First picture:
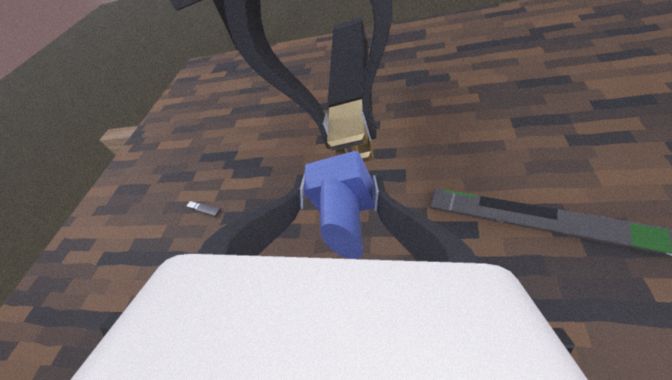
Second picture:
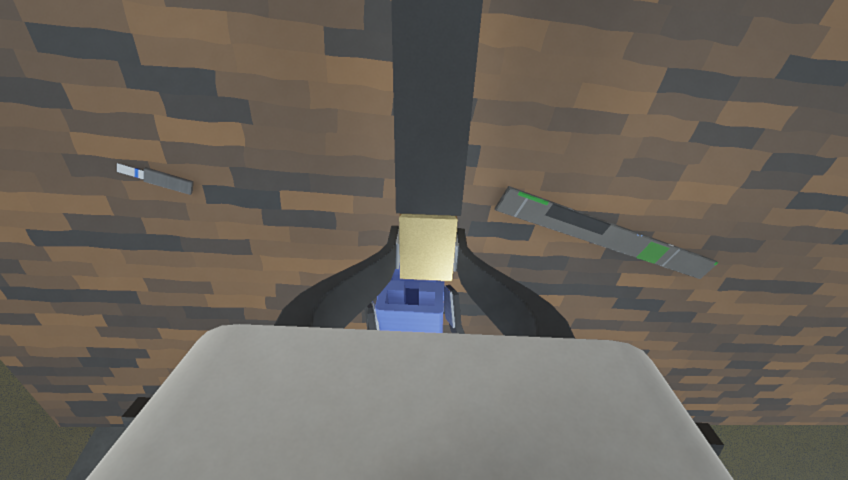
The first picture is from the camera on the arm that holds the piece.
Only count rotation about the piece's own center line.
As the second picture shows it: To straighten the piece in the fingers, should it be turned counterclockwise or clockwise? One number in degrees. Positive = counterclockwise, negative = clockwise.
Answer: +21
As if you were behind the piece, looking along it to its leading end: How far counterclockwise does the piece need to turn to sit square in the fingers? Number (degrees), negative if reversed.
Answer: -21
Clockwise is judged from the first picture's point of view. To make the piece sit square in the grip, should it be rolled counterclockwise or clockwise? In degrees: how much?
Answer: clockwise, 21°
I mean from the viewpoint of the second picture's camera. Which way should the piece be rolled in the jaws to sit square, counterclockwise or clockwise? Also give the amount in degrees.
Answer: counterclockwise, 21°
